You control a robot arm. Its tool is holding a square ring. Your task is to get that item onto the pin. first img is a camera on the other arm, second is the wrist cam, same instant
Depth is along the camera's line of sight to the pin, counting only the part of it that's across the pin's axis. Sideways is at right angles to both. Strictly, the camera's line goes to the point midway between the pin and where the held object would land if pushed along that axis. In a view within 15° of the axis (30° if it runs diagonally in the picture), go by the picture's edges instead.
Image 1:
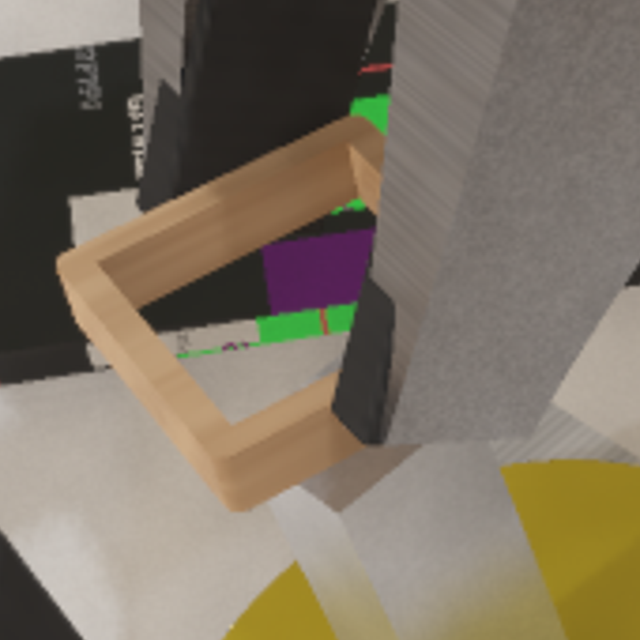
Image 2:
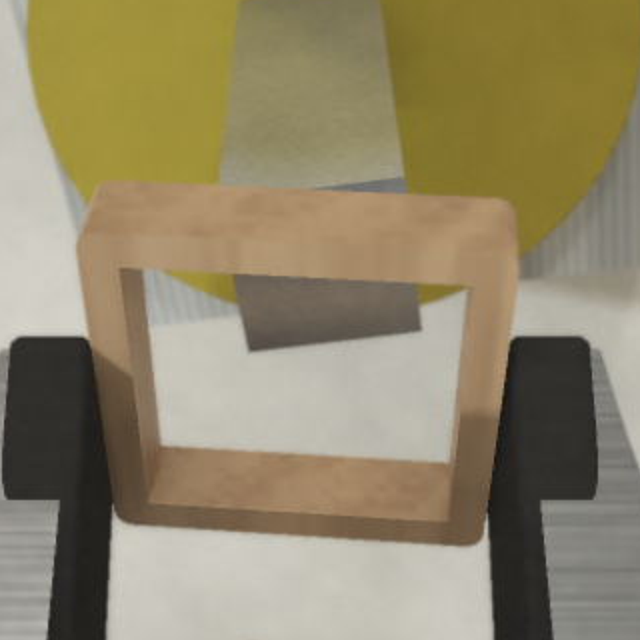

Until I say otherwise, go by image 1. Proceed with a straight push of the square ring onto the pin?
Not yet. Tilt the square ring's tail end 7° left and 4° away from the camera, pivoting on its leading end. Roll it 8° counterclockwise, as seen from its tail end. Then push it straight on.
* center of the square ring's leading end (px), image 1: (307, 332)
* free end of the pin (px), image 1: (353, 421)
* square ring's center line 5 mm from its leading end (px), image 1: (297, 291)
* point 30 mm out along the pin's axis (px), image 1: (245, 182)
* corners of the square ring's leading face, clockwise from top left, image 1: (70, 316), (371, 168), (554, 348), (234, 520)
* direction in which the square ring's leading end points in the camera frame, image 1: [0.08, 0.66, 0.75]
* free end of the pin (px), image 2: (322, 268)
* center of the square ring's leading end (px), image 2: (303, 346)
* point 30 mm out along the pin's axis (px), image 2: (328, 481)
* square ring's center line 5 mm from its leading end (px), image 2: (298, 387)
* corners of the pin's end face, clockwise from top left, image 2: (216, 201), (404, 176), (422, 331), (248, 352)
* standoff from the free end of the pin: 14 mm
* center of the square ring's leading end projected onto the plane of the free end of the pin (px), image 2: (303, 260)
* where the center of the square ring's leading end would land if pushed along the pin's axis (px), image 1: (354, 435)

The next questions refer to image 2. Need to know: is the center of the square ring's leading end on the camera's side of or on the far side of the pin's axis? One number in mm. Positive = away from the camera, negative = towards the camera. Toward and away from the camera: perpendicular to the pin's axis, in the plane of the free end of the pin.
-1

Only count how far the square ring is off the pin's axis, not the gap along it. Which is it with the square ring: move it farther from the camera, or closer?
Move it farther from the camera, 1 mm.

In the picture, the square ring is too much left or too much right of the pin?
Too much left

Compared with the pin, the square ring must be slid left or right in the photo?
Right
